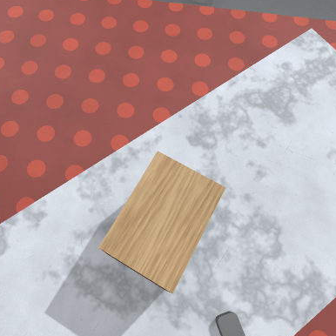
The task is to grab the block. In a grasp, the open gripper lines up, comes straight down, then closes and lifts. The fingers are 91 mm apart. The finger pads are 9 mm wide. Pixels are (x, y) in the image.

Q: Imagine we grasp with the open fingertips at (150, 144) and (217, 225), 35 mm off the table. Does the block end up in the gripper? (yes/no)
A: no
